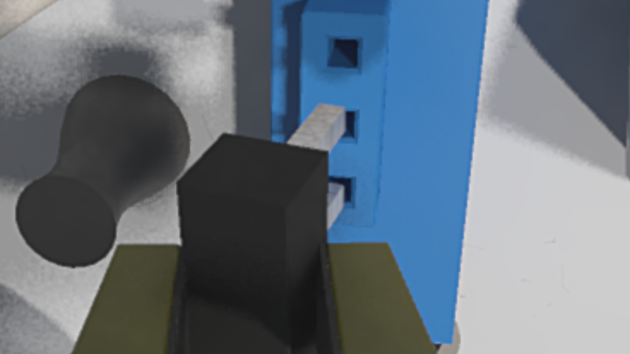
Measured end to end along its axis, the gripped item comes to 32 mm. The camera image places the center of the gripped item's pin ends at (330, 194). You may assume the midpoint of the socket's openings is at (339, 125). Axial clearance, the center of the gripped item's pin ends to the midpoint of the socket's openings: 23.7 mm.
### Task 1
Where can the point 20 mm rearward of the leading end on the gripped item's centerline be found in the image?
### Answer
(277, 272)
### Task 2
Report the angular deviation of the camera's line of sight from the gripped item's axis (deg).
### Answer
36
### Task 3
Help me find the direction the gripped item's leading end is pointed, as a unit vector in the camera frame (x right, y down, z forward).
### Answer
[0.40, -0.48, 0.78]
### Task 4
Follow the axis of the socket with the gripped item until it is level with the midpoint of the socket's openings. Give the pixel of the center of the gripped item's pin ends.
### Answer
(347, 125)
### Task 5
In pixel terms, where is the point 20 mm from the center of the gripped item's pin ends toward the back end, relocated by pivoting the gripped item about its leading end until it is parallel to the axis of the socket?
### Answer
(312, 270)
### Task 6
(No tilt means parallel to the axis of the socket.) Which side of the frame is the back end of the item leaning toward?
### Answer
Left
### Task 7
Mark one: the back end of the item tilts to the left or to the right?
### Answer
left
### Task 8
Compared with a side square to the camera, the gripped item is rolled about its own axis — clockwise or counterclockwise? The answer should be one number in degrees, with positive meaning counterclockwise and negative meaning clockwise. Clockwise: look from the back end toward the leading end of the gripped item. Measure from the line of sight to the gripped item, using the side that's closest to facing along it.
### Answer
+28
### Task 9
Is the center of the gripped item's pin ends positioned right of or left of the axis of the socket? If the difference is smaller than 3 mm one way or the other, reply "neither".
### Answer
neither
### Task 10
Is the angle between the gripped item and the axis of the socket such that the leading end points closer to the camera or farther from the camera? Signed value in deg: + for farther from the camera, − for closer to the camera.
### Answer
-6
